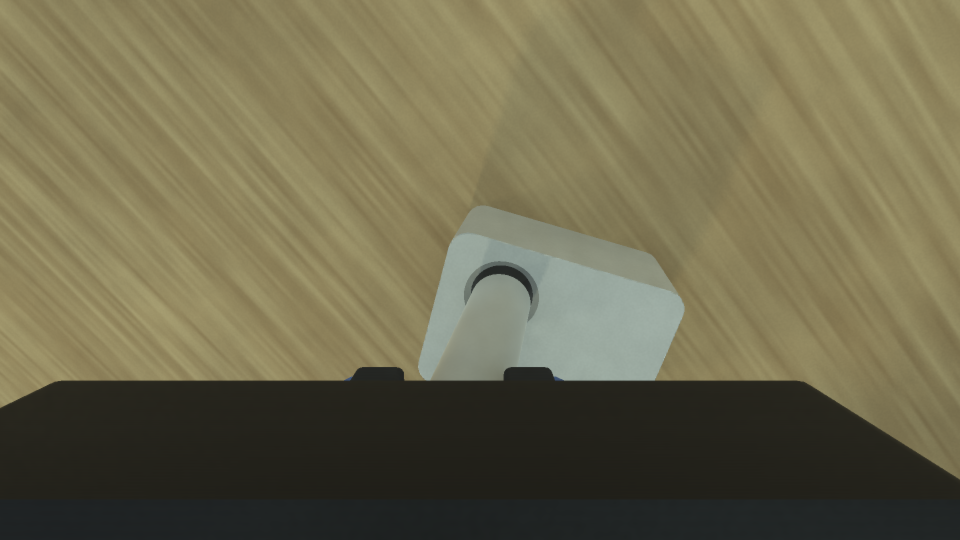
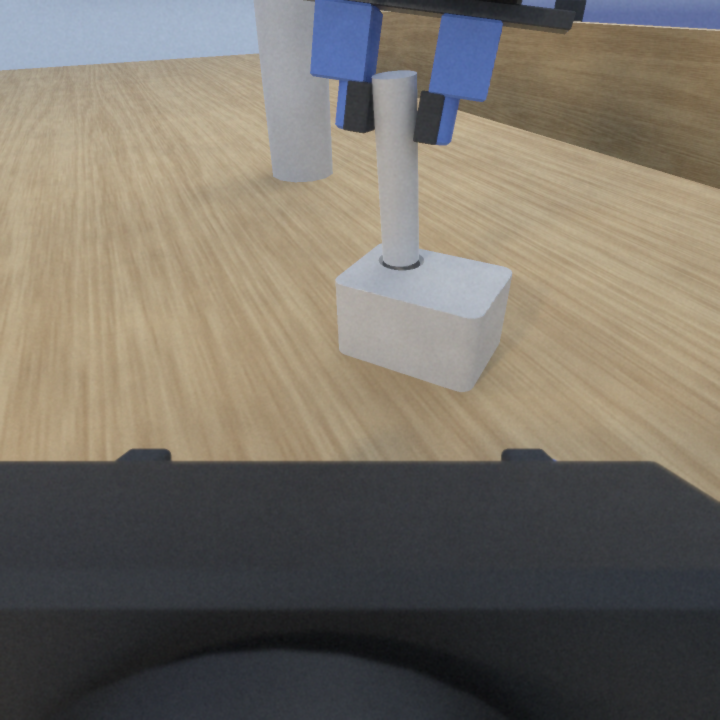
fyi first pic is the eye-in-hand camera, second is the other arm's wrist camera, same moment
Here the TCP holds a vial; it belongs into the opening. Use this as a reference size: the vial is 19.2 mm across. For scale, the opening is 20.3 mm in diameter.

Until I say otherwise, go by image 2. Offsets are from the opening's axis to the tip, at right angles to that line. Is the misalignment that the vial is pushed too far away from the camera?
No
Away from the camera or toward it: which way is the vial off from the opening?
toward
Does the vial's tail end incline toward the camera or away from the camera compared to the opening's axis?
toward
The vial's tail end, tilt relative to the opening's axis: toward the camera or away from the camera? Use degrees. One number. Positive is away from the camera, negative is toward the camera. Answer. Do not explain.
-2
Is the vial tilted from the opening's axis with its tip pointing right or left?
right
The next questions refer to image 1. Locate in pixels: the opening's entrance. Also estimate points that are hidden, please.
(501, 297)
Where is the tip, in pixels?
(500, 300)
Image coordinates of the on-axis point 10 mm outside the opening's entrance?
(498, 308)
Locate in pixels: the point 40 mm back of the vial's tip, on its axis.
(479, 364)
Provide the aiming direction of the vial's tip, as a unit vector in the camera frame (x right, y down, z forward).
[0.17, -0.35, 0.92]
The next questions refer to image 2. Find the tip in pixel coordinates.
(401, 259)
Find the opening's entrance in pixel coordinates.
(401, 260)
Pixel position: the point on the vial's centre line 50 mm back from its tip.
(397, 162)
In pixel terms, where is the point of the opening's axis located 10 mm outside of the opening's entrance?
(402, 242)
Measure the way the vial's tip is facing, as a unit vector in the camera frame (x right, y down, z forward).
[0.08, 0.78, 0.62]
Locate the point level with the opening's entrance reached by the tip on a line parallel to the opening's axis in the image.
(401, 260)
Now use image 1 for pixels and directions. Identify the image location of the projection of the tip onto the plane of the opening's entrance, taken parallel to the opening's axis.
(501, 299)
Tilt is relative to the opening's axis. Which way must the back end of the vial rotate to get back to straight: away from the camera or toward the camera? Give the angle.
Toward the camera, 3°
